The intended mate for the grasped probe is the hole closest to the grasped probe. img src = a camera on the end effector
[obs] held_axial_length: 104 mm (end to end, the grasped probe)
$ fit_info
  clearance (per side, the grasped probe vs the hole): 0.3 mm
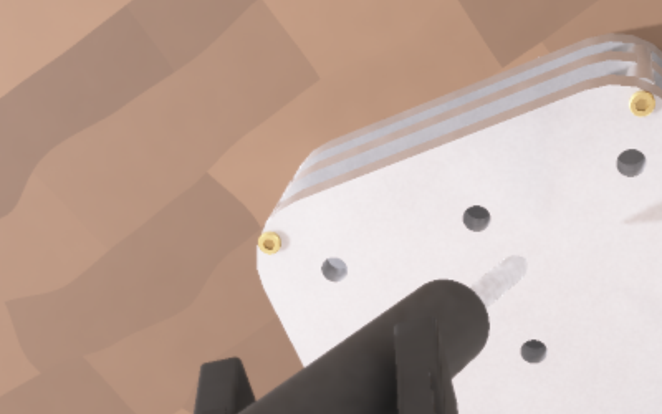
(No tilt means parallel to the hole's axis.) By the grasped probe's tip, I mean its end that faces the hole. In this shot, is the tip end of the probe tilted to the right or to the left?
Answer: It's tilted to the right.
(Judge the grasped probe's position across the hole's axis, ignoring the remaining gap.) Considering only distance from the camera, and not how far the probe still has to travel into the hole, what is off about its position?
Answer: It is too far from the camera
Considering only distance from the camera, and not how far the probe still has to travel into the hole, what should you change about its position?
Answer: Move it closer to the camera
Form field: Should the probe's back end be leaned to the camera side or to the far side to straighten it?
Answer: The back end should be leaned 8° to the far side.
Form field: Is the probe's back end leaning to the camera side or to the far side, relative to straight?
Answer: The back end leans 8° to the camera side.
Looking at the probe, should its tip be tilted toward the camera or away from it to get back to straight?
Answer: toward
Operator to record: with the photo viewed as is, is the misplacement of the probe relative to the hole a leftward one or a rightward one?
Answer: Rightward
